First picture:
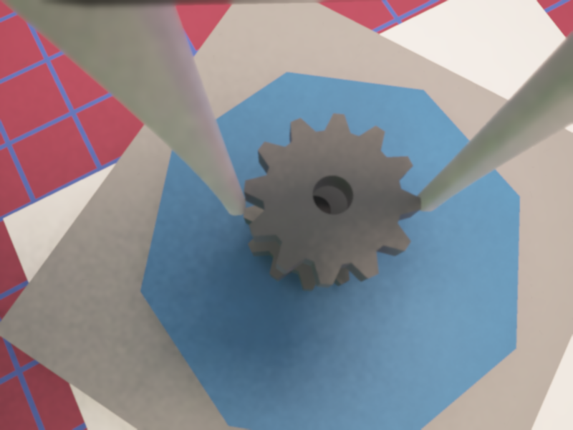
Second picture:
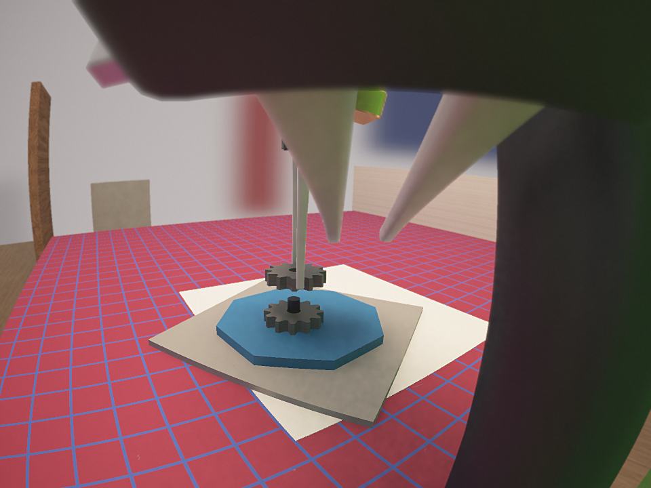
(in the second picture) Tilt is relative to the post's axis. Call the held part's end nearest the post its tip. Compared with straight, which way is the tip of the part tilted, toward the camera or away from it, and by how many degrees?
Toward the camera, 2.1°

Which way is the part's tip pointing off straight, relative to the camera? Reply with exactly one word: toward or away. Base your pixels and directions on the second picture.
toward

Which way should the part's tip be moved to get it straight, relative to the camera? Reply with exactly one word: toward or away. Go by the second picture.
away

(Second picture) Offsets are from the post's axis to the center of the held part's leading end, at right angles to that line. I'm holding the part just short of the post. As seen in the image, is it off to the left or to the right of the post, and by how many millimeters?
To the right, 1 mm

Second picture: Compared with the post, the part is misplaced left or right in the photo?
Right

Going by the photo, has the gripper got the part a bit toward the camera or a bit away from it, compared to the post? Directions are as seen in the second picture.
A bit away from the camera, 4 mm.

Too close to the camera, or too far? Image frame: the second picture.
Too far.

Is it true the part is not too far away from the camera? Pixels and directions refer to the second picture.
No
